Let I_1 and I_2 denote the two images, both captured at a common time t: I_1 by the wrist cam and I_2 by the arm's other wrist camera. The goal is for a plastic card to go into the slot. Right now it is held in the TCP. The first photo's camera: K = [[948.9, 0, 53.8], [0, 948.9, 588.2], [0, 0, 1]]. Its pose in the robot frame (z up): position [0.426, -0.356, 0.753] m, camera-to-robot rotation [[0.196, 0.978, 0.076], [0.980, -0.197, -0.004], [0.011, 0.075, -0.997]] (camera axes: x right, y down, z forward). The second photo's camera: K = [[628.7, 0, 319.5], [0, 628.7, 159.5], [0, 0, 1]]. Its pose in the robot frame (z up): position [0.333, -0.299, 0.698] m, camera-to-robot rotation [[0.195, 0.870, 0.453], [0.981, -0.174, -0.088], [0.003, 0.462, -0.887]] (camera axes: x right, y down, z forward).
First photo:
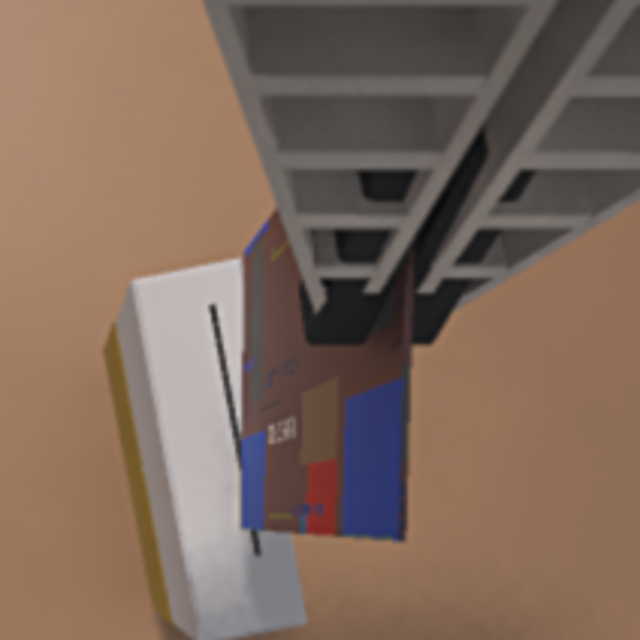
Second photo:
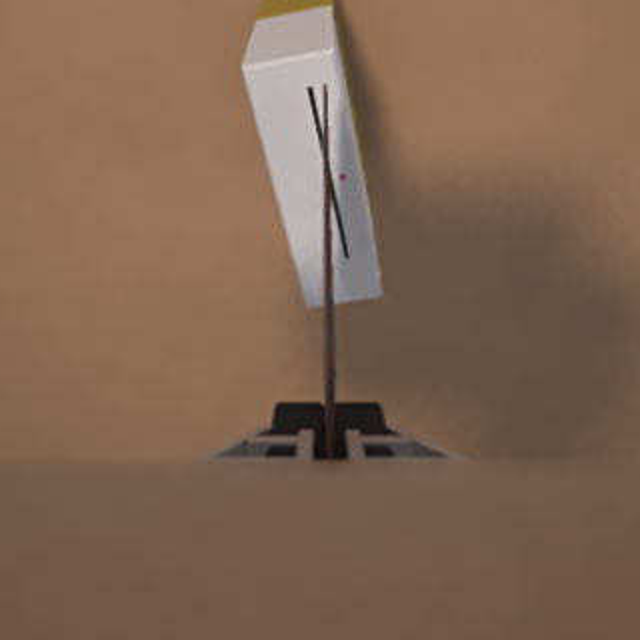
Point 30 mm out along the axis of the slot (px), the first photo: (268, 417)
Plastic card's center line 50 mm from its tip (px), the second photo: (326, 328)
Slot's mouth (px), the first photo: (235, 431)
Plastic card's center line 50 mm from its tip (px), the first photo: (315, 348)
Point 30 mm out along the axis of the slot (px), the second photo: (332, 242)
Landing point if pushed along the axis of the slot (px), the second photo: (324, 158)
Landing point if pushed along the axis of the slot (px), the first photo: (228, 401)
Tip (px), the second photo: (324, 186)
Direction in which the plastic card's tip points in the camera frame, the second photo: [0.00, -0.46, 0.89]
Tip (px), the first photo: (243, 392)
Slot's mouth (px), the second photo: (329, 178)
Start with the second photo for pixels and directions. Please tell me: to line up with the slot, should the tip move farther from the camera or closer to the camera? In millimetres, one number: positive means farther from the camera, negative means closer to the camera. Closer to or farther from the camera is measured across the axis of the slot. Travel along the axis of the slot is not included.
6.4
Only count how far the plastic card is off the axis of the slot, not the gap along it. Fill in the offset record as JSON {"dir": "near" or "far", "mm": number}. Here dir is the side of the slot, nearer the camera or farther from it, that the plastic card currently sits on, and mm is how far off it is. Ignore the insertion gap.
{"dir": "near", "mm": 6.4}
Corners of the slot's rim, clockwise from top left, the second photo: (307, 90), (313, 89), (349, 255), (344, 256)
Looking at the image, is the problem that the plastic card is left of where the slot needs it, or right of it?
It's left of it.
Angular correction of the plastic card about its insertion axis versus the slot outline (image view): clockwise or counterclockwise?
counterclockwise
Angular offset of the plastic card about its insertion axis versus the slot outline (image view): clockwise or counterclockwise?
clockwise
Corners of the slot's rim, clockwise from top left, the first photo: (209, 308), (216, 307), (261, 552), (254, 553)
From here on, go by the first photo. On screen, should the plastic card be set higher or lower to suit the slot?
lower
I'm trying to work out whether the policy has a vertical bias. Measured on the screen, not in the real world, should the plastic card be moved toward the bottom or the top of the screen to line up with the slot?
Bottom
